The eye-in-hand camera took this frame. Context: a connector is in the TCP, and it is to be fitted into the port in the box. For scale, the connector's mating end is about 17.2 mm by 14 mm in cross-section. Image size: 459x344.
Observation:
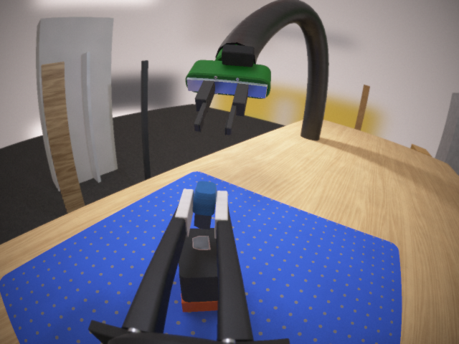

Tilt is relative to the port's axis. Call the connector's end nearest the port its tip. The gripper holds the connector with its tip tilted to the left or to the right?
The tip is tilted to the left.
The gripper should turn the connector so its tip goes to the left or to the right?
So the tip goes to the right.
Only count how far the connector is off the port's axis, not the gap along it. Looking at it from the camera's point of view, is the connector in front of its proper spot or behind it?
front
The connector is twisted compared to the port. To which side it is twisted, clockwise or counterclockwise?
Clockwise
